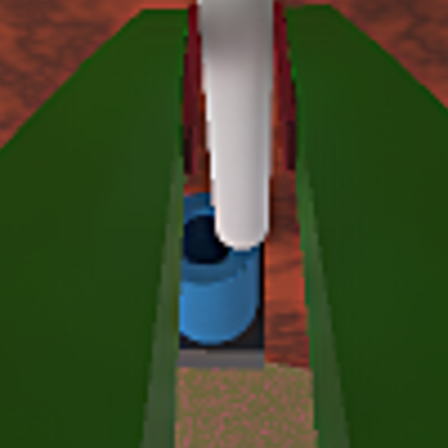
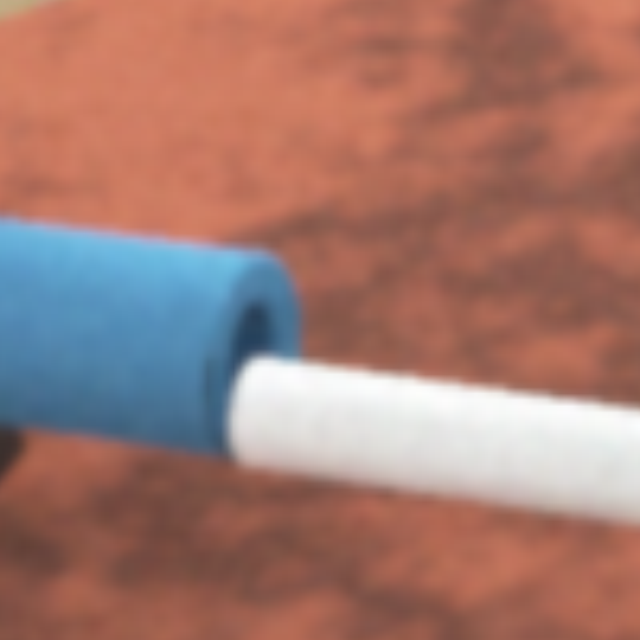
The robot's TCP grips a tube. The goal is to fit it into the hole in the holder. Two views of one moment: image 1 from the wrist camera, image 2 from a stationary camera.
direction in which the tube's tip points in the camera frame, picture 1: [0.02, 0.62, 0.78]
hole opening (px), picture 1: (205, 237)
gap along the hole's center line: 3 mm
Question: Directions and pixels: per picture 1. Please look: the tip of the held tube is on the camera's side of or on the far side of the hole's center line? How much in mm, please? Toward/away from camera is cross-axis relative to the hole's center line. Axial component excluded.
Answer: 1 mm to the far side
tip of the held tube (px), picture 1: (241, 224)
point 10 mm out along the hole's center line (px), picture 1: (202, 214)
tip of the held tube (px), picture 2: (254, 413)
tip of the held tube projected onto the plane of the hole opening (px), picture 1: (242, 230)
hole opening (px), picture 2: (256, 358)
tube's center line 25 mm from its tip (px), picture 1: (240, 159)
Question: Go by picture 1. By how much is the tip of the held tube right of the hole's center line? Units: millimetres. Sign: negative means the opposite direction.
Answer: 7
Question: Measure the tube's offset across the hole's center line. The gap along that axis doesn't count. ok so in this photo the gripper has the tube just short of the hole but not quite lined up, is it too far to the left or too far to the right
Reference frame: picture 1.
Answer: too far to the right
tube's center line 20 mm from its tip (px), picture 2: (458, 442)
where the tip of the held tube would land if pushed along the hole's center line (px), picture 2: (226, 409)
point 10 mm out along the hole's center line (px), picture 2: (356, 372)
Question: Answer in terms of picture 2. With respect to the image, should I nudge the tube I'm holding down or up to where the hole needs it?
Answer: up
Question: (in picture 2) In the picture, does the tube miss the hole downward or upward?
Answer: It misses downward in the picture.
